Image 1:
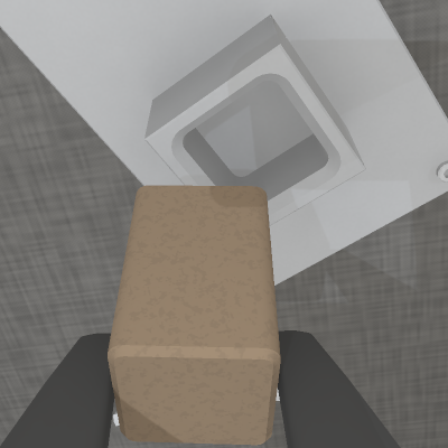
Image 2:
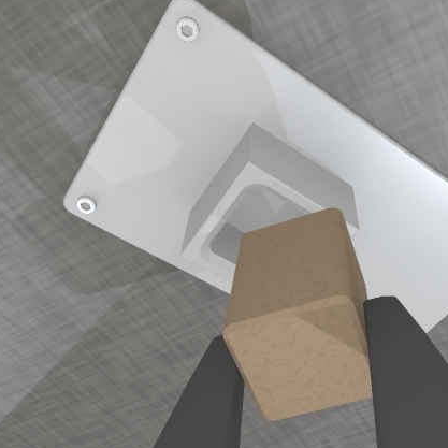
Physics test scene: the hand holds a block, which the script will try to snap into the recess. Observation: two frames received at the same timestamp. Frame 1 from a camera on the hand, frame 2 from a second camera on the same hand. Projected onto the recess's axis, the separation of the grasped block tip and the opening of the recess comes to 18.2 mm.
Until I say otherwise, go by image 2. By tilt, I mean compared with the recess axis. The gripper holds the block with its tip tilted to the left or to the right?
The tip is tilted to the right.
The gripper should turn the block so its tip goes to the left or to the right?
So the tip goes to the left.
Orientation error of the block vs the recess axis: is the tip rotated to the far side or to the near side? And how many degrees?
7.6° to the far side
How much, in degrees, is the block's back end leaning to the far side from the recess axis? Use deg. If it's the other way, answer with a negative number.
-7.6
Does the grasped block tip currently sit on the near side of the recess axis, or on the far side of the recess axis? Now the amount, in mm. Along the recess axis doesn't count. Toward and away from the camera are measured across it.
8.2 mm to the near side
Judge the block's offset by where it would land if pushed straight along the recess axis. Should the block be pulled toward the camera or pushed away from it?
pushed
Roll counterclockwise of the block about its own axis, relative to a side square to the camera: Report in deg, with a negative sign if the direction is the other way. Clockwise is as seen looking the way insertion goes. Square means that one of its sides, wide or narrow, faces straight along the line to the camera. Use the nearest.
18.2
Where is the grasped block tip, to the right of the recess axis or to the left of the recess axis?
Right
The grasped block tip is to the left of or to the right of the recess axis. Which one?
Right
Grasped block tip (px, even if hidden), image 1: (201, 231)
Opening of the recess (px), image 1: (256, 155)
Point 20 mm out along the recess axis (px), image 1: (264, 211)
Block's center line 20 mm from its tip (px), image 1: (197, 323)
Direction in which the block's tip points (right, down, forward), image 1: [0.04, -0.64, 0.77]
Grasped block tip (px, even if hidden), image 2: (304, 263)
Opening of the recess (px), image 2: (268, 244)
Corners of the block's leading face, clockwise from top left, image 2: (244, 235), (336, 208), (362, 288), (276, 312)
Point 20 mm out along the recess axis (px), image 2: (266, 299)
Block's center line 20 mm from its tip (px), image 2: (304, 318)
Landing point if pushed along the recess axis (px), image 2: (303, 214)
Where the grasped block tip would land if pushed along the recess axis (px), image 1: (202, 179)
